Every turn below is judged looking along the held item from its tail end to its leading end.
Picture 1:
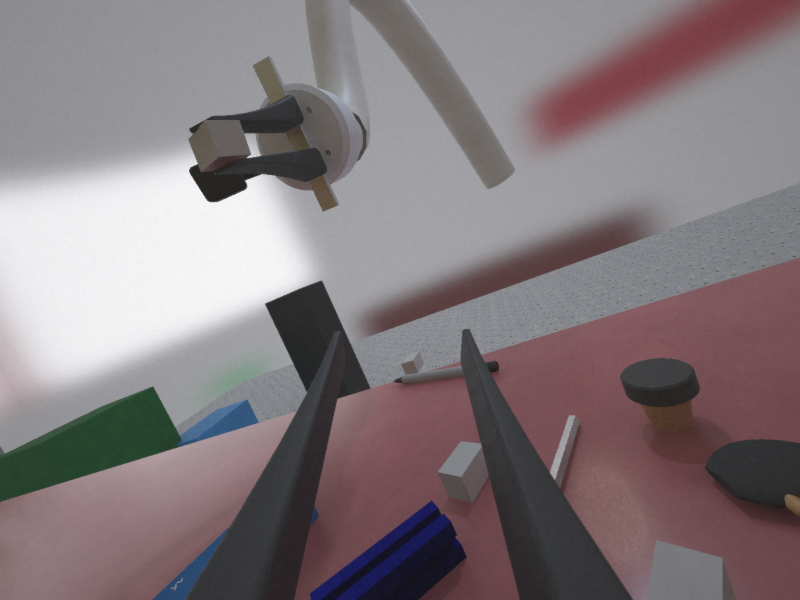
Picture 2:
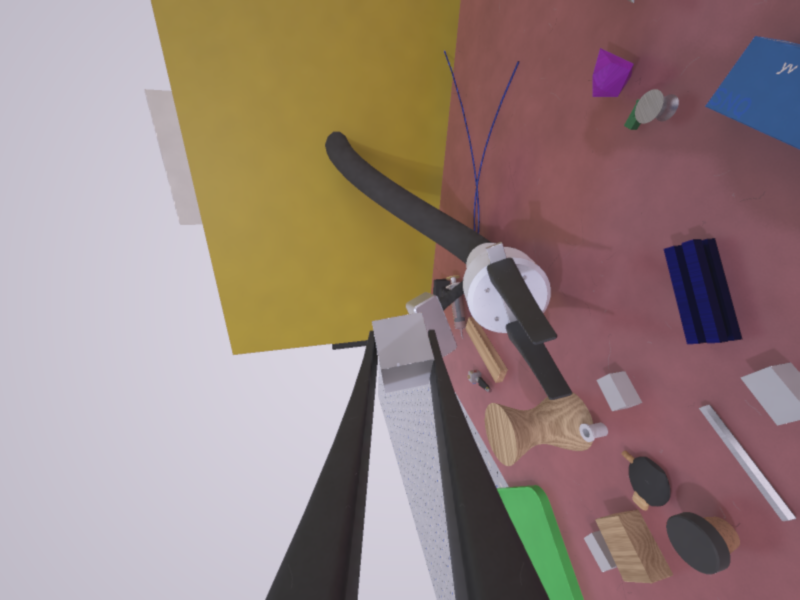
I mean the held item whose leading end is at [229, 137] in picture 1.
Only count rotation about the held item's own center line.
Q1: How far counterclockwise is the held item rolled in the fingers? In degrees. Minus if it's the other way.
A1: +11

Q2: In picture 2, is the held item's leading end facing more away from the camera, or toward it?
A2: away
